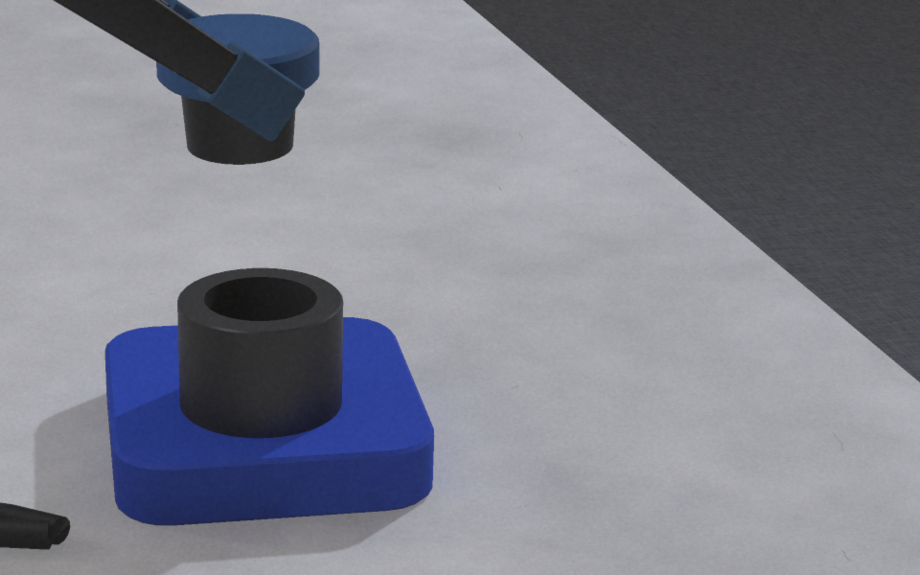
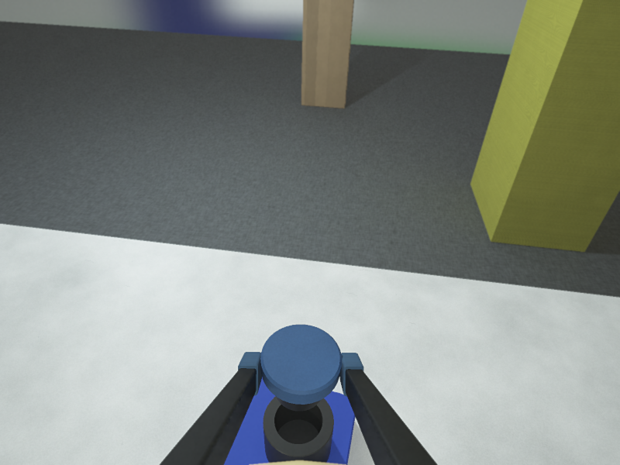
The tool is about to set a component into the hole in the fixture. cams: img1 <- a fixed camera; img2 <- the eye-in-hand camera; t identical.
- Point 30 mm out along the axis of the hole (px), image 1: [259, 165]

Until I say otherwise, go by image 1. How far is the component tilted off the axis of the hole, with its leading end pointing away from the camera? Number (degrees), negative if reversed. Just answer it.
2
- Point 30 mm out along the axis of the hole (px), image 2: [299, 384]
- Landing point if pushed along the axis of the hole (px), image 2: [298, 427]
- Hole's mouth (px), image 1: [260, 298]
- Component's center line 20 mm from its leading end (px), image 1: [238, 52]
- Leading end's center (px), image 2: [299, 387]
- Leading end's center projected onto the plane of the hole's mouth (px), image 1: [241, 300]
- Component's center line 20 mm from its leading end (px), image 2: [301, 360]
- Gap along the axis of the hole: 34.9 mm
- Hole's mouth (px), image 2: [298, 419]
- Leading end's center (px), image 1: [240, 145]
